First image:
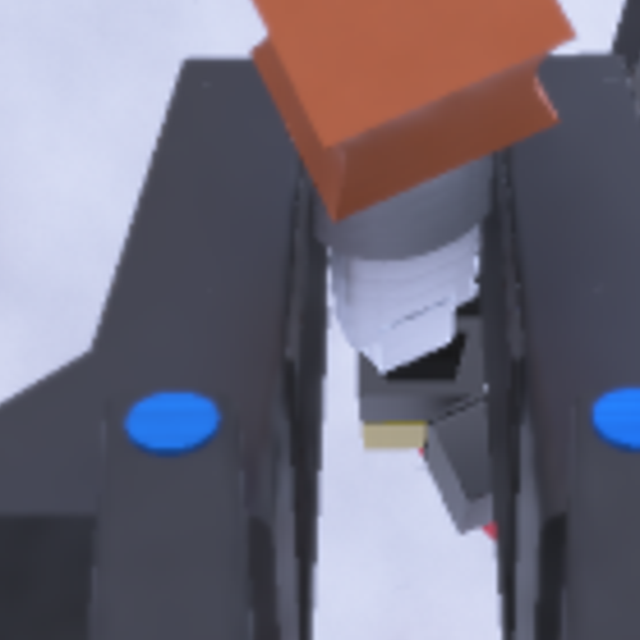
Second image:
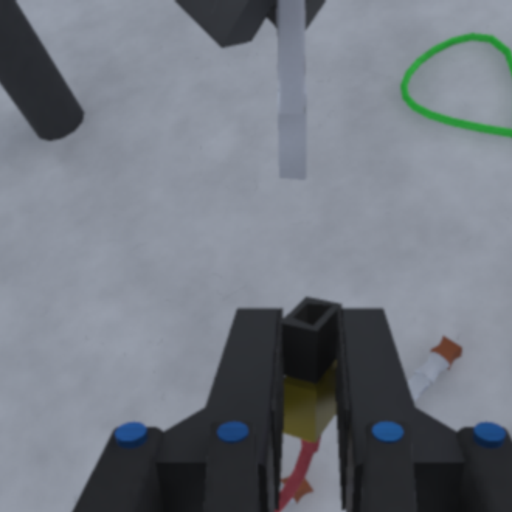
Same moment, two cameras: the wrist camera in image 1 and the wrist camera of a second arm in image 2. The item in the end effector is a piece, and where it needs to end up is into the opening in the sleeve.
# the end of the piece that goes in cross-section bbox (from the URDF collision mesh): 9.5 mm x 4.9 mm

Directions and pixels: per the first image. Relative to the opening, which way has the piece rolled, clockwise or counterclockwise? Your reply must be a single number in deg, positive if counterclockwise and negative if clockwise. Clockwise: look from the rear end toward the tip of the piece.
25
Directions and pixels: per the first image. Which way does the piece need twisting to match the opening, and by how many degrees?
Clockwise, 25°
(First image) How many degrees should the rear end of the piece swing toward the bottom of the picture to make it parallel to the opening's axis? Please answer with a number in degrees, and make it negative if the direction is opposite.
0
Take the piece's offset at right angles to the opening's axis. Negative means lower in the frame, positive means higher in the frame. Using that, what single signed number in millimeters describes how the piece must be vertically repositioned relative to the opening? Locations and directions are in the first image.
+5 mm
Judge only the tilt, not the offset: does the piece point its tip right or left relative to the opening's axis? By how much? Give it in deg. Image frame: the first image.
0 deg
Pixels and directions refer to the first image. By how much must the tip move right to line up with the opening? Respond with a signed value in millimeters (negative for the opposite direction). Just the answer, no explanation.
2
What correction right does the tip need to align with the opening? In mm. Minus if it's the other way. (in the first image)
2
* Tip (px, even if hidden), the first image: [405, 334]
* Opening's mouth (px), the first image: [420, 357]
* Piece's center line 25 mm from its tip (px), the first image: [404, 252]
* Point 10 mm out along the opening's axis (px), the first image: [420, 332]
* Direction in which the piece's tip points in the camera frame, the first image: [0.01, 0.32, 0.95]
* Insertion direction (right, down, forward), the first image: [0.01, 0.32, 0.95]
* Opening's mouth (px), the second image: [311, 312]
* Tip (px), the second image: [292, 173]
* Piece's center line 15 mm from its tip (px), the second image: [292, 86]
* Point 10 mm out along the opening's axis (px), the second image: [311, 267]
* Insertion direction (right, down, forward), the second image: [-0.01, 0.84, 0.54]
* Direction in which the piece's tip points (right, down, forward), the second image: [-0.01, 0.84, 0.54]
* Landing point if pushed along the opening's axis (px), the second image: [294, 305]
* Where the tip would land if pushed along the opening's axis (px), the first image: [405, 401]
